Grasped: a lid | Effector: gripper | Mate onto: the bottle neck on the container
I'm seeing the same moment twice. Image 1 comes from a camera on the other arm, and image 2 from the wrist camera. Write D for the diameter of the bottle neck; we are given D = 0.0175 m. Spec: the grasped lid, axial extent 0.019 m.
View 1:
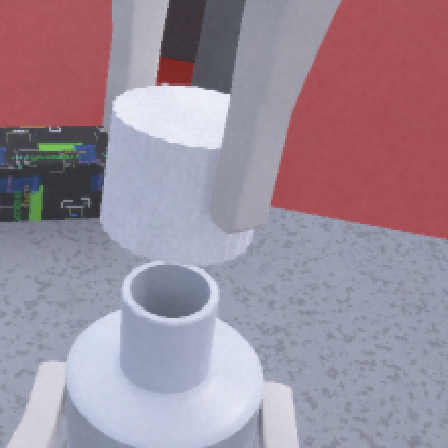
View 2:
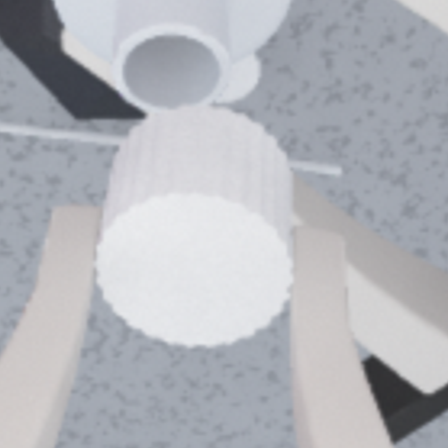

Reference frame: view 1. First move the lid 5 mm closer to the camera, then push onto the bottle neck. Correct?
Not yet. That move goes the wrong way. Swing the lid's tail end 4 deg left and 8 deg closer to the camera, pivoting on its leading end. Shift the lid 5 mm farther from the camera. Then slide it straight on.
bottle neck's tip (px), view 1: [170, 289]
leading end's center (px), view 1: [175, 224]
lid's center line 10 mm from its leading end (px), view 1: [185, 168]
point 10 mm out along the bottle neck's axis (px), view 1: [173, 246]
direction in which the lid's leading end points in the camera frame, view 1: [-0.10, 0.85, 0.51]
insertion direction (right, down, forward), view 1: [-0.01, 0.78, 0.63]
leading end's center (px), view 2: [200, 179]
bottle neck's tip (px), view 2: [171, 72]
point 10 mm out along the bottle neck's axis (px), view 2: [170, 118]
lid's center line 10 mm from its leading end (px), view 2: [197, 226]
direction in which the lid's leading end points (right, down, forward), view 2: [0.11, -0.48, 0.87]
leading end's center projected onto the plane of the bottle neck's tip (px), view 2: [199, 89]
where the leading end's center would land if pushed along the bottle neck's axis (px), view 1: [168, 309]

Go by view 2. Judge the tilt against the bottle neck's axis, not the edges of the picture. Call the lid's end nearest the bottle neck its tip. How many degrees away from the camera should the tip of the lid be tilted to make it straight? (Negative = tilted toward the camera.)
-9°
